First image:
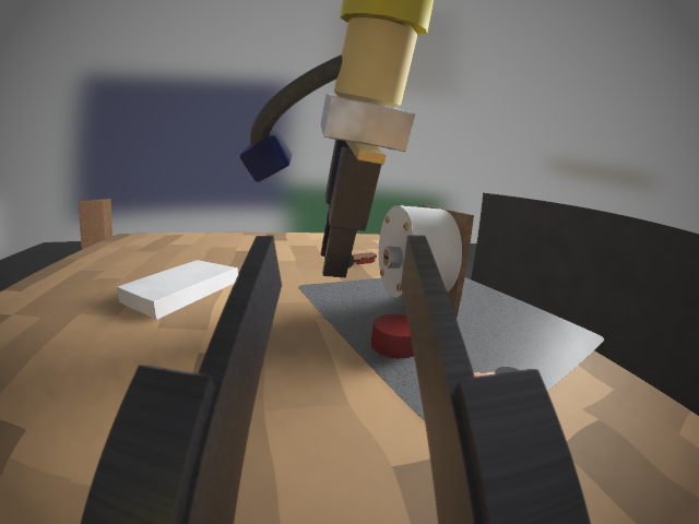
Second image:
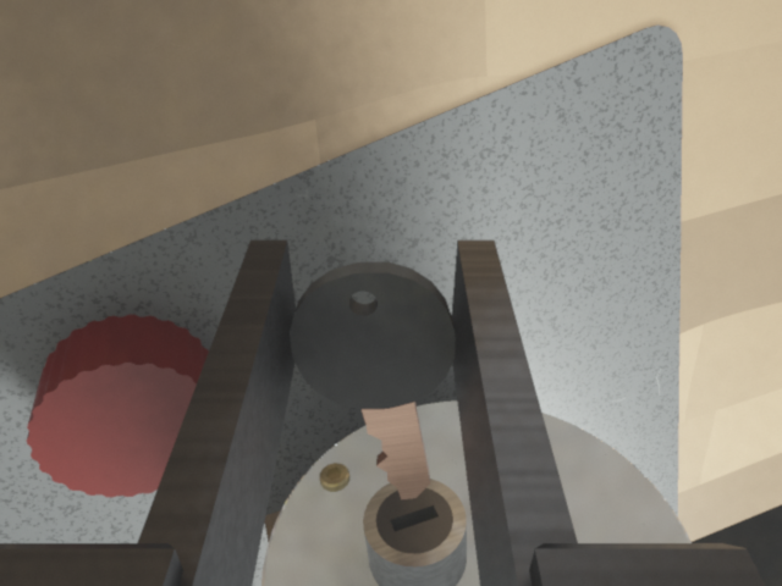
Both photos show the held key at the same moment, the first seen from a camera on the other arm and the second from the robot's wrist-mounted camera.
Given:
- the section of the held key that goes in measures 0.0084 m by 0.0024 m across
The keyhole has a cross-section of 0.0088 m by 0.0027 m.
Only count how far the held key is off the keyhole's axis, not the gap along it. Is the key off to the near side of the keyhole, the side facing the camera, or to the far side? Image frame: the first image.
near

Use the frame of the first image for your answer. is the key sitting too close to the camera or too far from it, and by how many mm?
too close to the camera, 1.5 mm

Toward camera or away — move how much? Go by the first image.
1.5 mm away from the camera.

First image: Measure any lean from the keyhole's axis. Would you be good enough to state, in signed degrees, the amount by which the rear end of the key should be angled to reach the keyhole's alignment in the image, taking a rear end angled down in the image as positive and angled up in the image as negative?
-6°

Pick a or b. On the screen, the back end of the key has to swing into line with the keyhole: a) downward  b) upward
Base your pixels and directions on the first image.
b

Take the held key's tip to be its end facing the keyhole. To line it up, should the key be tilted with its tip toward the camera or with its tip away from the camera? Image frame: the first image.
Tilt it 3° with its tip toward the camera.

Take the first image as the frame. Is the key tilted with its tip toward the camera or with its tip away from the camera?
It's tilted 3° with its tip away from the camera.

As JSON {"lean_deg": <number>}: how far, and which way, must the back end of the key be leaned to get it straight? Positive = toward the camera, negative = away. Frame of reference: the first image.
{"lean_deg": -3}

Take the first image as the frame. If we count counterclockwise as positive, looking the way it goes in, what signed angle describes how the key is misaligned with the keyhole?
-19°

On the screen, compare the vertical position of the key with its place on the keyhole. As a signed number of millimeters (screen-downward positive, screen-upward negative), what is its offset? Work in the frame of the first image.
-1.3 mm
